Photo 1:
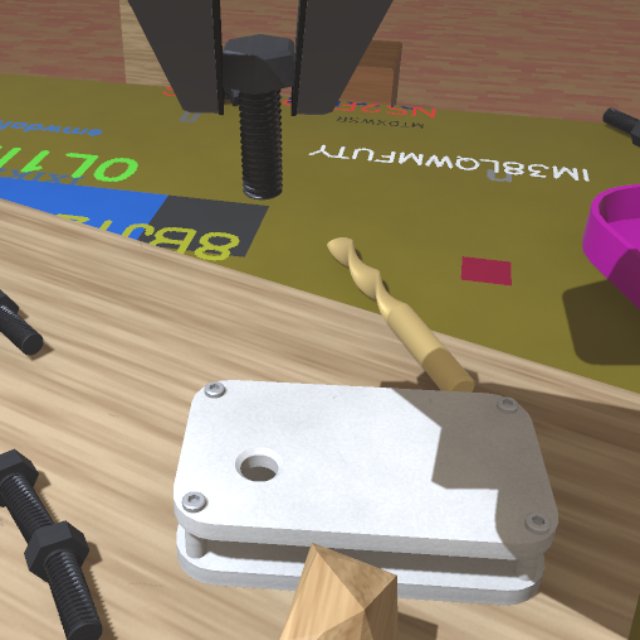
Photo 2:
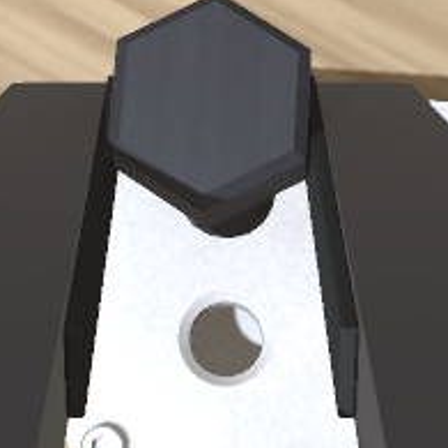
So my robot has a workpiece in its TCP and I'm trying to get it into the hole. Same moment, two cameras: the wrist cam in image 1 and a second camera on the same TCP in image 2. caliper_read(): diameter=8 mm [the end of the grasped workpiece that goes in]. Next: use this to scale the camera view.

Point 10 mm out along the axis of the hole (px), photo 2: (225, 327)
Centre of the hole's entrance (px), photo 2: (226, 337)

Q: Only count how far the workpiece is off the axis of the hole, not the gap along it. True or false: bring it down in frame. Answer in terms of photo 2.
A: True
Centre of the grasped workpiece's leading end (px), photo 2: (227, 190)
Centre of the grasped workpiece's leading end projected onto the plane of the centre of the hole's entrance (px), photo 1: (260, 454)
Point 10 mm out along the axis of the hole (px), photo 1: (259, 432)

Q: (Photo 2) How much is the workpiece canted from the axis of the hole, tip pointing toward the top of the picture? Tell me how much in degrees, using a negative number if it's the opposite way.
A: 0
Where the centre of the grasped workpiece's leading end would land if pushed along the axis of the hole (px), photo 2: (228, 308)
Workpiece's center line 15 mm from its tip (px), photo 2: (219, 146)
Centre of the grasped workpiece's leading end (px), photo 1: (262, 191)

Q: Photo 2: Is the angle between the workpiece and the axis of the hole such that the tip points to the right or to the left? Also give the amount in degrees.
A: Right, 2°

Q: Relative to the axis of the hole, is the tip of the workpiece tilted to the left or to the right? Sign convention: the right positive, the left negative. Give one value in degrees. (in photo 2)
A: 2
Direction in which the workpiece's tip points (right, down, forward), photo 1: [0.04, 0.82, 0.57]
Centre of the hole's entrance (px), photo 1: (259, 464)
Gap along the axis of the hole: 69.6 mm
